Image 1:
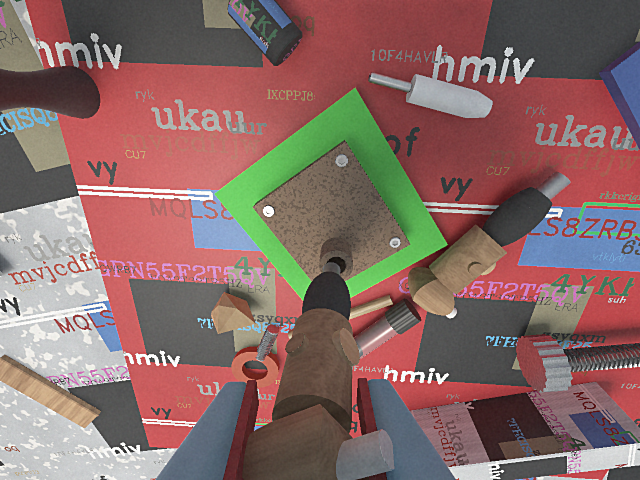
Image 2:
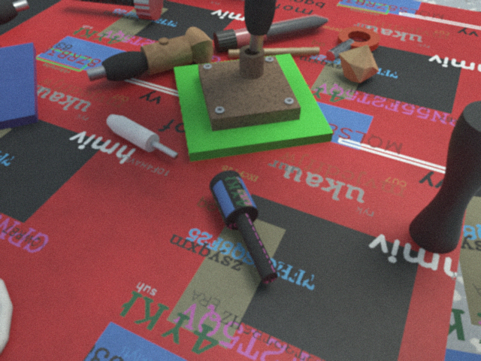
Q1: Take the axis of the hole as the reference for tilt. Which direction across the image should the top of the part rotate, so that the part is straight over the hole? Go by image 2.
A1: Left

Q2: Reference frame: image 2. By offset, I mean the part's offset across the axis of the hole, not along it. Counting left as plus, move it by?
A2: 2.2 mm

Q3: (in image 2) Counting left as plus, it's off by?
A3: -2.2 mm

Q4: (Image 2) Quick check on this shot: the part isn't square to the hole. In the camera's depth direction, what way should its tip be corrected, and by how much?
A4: Away from the camera, 2°

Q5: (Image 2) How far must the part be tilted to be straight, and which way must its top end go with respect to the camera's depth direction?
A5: 2 degrees, top end toward the camera

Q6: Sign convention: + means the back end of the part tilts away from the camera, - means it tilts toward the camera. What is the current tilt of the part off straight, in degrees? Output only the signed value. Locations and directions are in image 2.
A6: +2
